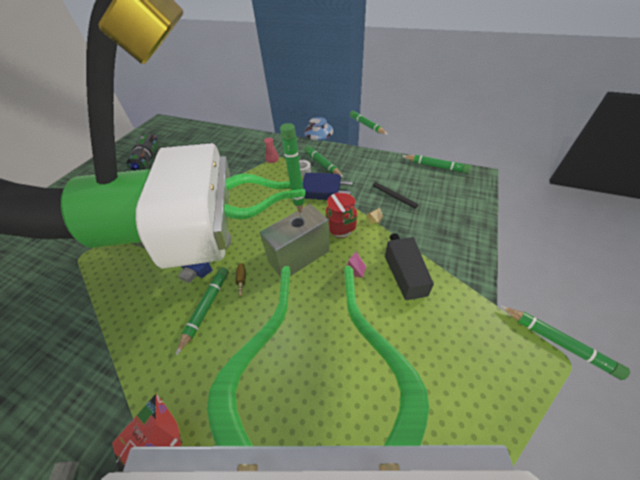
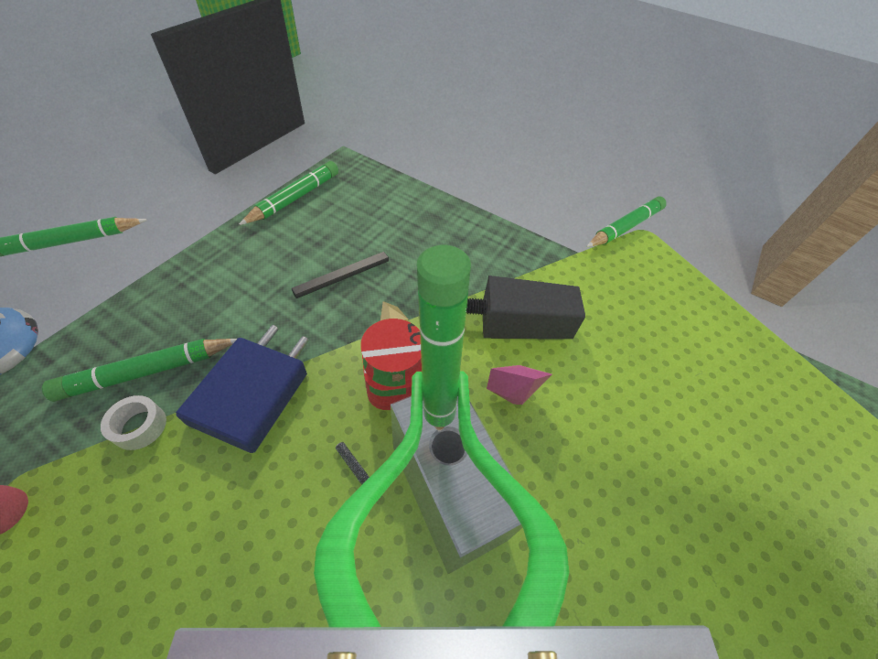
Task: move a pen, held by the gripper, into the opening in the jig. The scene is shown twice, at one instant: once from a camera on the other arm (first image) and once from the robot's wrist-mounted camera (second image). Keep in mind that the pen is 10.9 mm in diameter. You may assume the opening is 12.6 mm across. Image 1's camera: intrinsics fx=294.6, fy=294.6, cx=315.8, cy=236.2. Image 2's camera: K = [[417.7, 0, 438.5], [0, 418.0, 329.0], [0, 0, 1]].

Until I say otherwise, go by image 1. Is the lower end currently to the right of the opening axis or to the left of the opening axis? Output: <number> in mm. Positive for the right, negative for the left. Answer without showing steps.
4.2
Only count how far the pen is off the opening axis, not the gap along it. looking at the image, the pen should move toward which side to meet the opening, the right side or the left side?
the left side
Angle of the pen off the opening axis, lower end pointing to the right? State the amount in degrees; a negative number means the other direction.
0.8
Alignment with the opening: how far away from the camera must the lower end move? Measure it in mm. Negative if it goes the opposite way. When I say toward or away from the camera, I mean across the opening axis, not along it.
-4.0
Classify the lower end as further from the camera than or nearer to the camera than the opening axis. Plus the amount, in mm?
4.0 mm further
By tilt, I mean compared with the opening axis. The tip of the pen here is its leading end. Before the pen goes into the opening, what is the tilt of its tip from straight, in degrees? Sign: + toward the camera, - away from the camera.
+3.1°
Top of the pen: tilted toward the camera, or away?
Away
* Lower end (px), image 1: [301, 215]
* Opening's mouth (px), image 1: [297, 221]
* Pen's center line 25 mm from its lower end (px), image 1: [297, 194]
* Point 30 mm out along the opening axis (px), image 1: [293, 198]
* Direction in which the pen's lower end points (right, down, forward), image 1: [0.08, 0.70, 0.71]
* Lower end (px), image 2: [439, 430]
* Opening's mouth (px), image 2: [448, 445]
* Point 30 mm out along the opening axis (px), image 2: [456, 411]
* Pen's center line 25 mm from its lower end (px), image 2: [440, 400]
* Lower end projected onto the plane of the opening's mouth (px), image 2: [438, 433]
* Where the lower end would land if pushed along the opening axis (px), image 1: [301, 218]
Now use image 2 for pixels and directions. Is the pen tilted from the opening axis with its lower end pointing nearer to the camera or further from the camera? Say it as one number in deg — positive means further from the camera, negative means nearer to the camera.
1.2
